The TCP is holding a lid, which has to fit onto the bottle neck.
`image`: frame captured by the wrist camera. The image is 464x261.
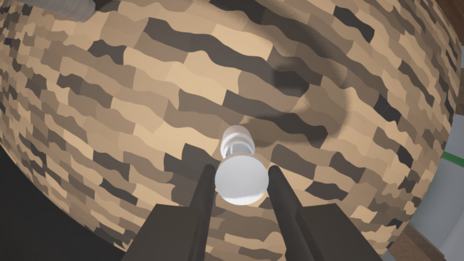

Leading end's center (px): (241, 175)
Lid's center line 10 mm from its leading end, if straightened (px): (242, 182)
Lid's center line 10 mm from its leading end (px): (241, 180)
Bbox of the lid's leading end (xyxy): [216, 151, 265, 197]
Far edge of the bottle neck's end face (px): (240, 169)
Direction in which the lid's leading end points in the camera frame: [0.03, -0.11, 0.99]
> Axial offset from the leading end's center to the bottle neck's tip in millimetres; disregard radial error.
Can't tell exactly at this size: roughly 33 to 52 mm. A closer look would help.
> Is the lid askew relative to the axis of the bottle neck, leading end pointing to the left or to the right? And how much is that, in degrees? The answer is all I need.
Right, 1°
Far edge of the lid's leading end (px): (243, 197)
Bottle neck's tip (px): (238, 156)
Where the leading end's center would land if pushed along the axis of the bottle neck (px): (239, 155)
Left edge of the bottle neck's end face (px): (223, 157)
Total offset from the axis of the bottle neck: 1.0 mm
